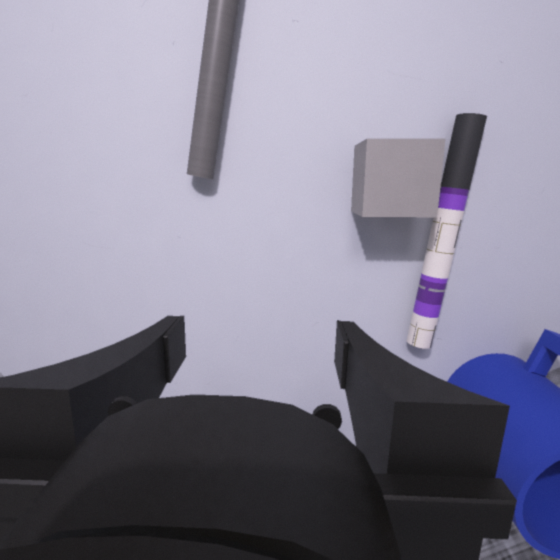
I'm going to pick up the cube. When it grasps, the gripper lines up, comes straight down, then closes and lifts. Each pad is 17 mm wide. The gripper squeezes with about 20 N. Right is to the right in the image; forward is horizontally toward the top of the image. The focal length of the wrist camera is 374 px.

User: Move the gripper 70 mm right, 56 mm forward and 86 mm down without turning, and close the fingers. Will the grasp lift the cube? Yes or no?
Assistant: Yes

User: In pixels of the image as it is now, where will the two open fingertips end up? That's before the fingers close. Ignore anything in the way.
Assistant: (347, 181) and (449, 183)
